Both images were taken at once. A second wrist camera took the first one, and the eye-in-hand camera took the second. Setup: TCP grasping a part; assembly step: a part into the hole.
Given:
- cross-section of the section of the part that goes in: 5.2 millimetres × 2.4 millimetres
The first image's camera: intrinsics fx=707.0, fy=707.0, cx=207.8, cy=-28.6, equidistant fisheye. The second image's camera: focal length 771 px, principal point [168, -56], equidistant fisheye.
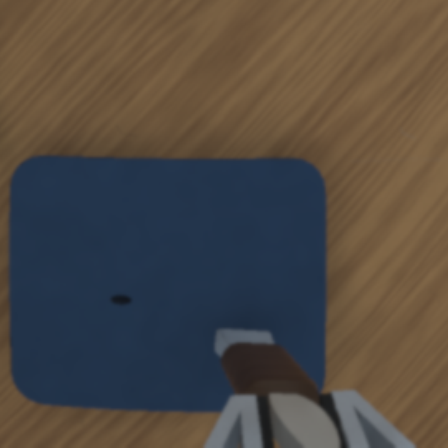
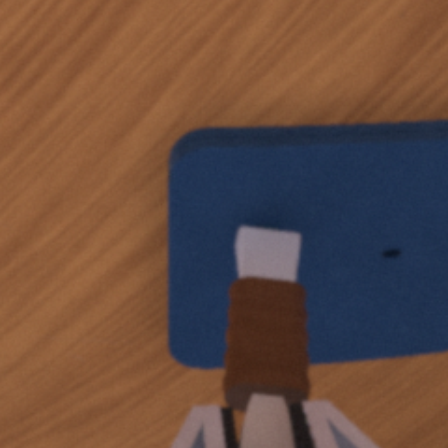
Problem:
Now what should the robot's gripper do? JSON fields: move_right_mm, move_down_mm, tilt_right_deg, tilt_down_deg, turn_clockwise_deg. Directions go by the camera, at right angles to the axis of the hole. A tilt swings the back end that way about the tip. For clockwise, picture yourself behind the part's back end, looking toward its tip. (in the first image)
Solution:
{"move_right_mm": -30.2, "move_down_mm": -9.8, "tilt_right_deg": -6, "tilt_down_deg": 0, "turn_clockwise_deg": -6}
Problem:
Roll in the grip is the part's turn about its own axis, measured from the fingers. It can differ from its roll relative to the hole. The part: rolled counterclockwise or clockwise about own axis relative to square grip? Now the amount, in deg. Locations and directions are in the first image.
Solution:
clockwise, 6.4°
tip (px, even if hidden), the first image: [239, 337]
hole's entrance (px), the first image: [120, 299]
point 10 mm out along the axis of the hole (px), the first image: [115, 307]
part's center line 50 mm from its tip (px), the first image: [280, 398]
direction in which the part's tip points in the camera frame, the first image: [-0.11, 0.27, 0.96]
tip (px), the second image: [268, 228]
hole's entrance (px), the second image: [391, 253]
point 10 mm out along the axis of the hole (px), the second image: [402, 280]
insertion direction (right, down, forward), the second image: [0.00, -0.27, 0.96]
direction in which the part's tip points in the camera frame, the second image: [0.11, -0.27, 0.96]
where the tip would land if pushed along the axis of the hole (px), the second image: [267, 227]
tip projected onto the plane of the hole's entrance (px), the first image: [239, 337]
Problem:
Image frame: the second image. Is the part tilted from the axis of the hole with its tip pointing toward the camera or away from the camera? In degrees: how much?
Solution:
away, 2.1°
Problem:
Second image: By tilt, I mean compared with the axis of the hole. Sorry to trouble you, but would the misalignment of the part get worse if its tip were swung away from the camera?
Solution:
Yes
